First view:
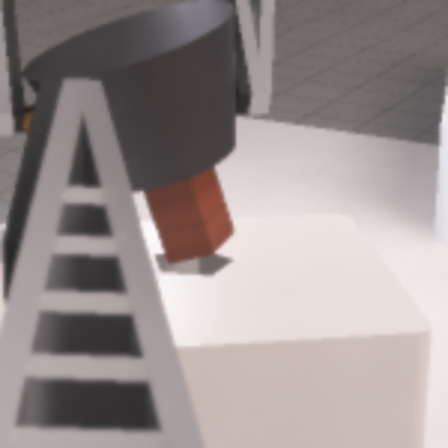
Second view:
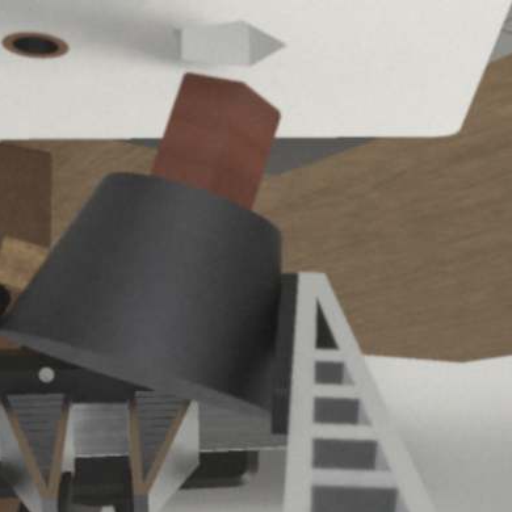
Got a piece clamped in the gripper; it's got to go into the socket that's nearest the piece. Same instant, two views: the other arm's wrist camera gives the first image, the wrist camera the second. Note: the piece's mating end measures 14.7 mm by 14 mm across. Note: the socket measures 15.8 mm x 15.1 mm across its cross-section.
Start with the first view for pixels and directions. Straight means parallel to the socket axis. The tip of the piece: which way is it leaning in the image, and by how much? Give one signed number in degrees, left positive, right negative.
-17.5°

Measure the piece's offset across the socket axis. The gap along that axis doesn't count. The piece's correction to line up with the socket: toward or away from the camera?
Away

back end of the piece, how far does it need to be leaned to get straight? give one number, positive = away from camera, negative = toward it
+2.0°

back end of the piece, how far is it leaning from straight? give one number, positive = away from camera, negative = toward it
-2.0°

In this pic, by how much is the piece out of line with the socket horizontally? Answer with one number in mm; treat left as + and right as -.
-0.9 mm

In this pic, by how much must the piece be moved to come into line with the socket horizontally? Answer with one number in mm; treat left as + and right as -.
+0.9 mm

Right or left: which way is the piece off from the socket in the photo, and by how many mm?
Right, 0.9 mm
